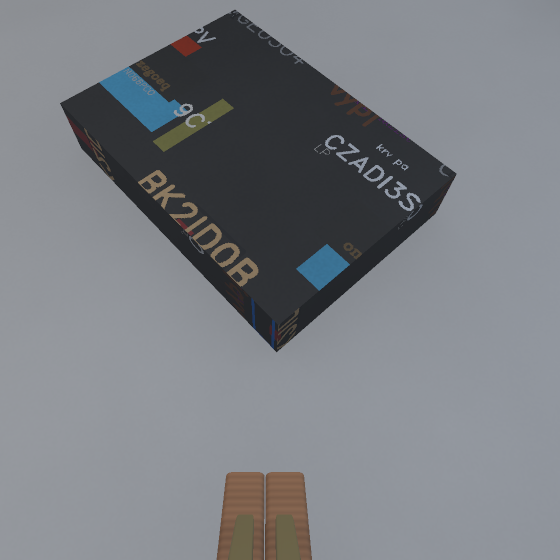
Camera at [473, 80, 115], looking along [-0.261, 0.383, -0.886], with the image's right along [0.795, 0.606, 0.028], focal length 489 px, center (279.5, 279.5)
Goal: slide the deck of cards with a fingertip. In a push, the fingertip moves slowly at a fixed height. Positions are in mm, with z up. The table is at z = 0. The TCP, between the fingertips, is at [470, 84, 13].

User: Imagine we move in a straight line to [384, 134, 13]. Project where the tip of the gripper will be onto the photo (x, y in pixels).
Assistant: [132, 135]

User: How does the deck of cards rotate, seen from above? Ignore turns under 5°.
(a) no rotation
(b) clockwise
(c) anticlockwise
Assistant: b

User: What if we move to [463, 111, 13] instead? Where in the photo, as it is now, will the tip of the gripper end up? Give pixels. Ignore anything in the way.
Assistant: [316, 371]
